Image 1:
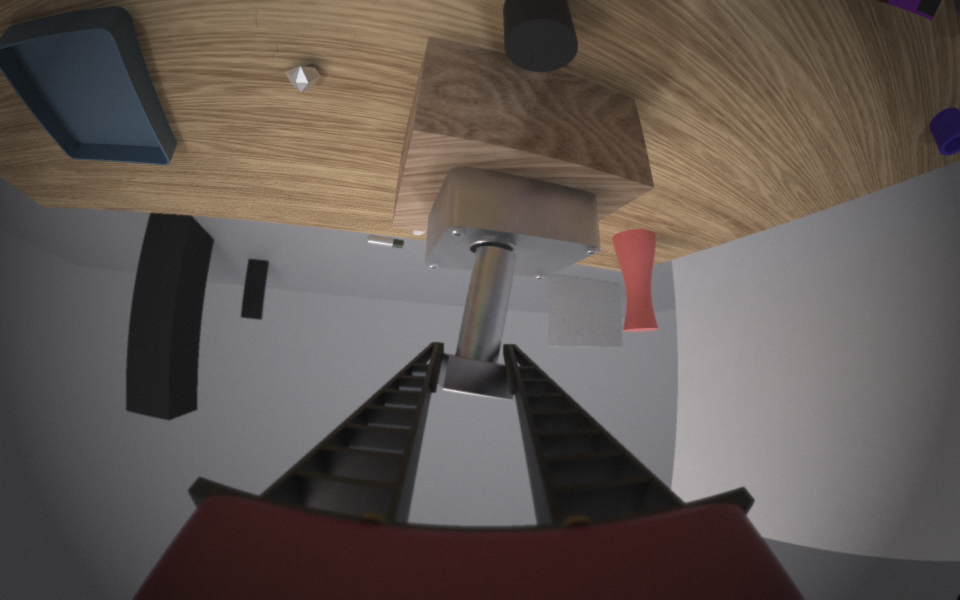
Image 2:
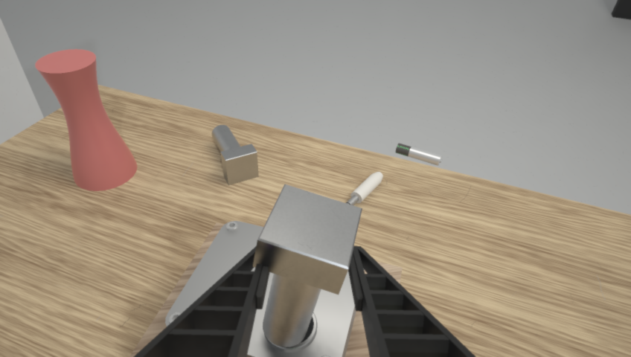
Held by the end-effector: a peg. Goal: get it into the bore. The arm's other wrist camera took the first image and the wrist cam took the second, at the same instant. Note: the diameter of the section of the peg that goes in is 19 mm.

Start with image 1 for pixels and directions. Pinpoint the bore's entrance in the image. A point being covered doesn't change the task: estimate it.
(491, 249)
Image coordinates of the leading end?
(496, 253)
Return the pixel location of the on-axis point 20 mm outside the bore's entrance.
(490, 291)
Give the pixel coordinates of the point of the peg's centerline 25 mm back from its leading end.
(486, 306)
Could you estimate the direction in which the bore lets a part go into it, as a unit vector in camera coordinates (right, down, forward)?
[0.02, -0.98, 0.20]
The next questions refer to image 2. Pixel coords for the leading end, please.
(284, 326)
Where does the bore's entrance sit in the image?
(290, 323)
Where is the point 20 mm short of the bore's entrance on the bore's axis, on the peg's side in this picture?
(290, 296)
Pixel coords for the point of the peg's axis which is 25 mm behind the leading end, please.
(294, 290)
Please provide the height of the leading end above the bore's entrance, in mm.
2.7
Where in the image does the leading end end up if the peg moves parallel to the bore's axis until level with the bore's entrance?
(284, 329)
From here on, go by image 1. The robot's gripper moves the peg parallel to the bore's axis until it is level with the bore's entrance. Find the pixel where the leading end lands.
(496, 247)
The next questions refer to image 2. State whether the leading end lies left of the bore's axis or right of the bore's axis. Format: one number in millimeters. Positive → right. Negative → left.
-2.4
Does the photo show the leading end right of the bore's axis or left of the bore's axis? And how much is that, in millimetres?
2.4 mm left
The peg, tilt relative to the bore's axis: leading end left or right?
left
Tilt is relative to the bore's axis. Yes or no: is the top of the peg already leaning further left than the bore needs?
no
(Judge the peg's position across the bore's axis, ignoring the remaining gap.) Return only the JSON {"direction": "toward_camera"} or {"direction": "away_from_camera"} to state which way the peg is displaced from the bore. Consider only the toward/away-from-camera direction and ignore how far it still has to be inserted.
{"direction": "toward_camera"}
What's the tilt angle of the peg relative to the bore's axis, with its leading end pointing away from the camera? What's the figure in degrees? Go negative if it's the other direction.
-1
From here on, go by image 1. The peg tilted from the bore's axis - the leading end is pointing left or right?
right
